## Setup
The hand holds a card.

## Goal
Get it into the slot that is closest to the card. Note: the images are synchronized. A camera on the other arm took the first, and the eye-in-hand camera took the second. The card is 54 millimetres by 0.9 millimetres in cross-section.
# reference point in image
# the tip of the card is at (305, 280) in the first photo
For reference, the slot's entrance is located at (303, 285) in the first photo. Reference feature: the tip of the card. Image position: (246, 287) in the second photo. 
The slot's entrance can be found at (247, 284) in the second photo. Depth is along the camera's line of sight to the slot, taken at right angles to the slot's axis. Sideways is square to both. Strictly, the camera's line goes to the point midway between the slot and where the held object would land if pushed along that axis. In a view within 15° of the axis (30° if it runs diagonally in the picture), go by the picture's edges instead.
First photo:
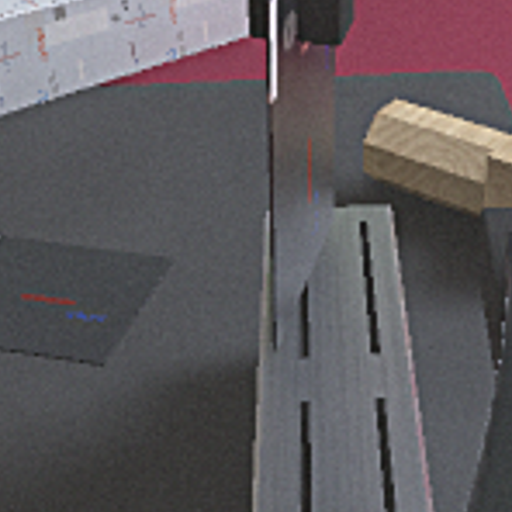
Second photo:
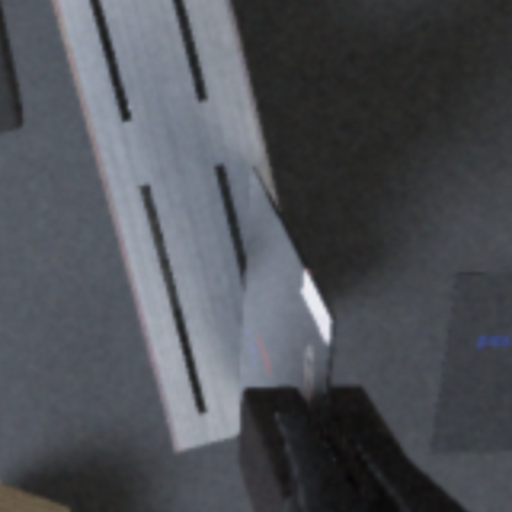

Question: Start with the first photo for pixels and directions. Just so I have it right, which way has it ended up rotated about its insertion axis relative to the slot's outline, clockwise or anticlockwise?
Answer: Clockwise
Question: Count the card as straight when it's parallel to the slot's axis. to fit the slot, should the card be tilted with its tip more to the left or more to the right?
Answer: right
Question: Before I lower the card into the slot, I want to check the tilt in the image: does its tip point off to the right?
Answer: No
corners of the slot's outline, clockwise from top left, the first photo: (299, 224), (307, 224), (309, 357), (299, 358)
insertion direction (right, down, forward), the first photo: [0.00, 0.89, 0.45]
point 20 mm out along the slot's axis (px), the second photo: (263, 319)
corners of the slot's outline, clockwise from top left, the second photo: (214, 167), (224, 164), (277, 392), (267, 395)
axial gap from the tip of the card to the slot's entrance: 1 mm
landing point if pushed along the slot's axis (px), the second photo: (245, 284)
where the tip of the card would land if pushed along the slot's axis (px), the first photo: (305, 285)
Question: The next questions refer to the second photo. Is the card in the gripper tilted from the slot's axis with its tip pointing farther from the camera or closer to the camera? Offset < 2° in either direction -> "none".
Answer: none
